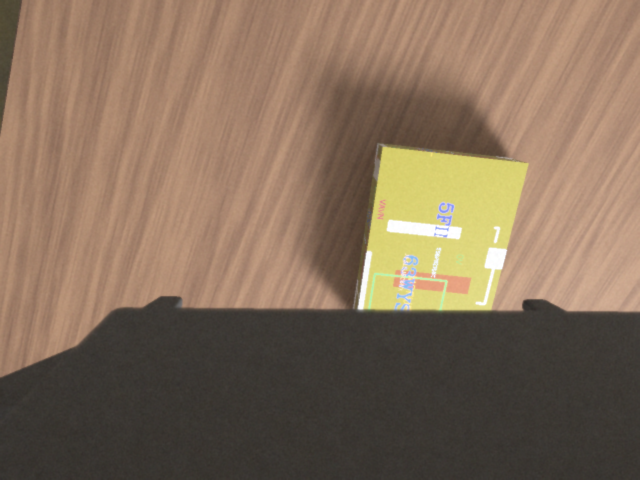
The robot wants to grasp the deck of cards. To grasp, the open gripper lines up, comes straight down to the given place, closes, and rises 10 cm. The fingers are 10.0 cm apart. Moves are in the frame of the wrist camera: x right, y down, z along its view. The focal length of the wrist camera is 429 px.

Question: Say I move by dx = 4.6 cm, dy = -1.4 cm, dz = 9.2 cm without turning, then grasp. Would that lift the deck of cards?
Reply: Yes

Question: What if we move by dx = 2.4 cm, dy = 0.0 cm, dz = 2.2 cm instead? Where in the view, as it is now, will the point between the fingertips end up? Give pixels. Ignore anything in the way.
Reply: (417, 293)

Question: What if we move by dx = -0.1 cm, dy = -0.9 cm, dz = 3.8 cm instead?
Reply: (341, 265)

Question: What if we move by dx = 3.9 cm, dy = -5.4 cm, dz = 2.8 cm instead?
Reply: (454, 142)

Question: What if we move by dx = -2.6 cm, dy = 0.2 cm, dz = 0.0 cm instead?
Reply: (263, 310)

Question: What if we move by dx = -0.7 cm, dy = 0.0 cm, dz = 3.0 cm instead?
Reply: (326, 290)

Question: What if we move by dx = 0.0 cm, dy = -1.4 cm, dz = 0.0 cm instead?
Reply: (352, 257)

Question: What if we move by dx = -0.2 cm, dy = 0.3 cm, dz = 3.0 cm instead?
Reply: (339, 299)
